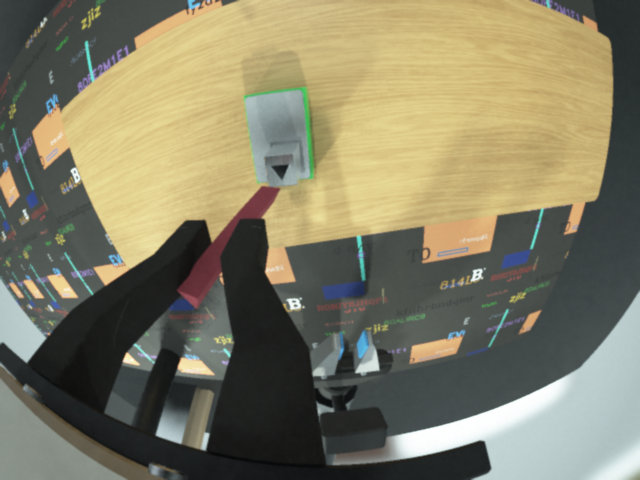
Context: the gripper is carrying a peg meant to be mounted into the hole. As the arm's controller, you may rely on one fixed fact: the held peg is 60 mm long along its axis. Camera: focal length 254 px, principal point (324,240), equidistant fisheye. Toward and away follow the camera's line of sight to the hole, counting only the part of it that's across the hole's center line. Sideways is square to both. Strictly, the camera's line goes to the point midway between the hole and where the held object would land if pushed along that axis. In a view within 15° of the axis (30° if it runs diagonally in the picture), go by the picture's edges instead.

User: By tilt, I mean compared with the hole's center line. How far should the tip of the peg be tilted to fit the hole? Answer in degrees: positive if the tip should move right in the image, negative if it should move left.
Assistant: -10°

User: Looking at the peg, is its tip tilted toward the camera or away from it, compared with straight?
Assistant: toward

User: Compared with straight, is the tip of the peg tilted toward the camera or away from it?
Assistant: The tip is tilted 17° toward the camera.

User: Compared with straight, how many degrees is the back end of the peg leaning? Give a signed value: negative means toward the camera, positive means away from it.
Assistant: +17°

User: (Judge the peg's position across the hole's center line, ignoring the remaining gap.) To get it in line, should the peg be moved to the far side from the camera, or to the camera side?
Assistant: To the camera side, 1.1 mm.

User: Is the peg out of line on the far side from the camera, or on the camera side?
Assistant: On the far side from the camera, 1.1 mm.

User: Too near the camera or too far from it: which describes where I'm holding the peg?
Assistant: Too far from it.

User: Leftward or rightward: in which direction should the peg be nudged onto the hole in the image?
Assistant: Leftward
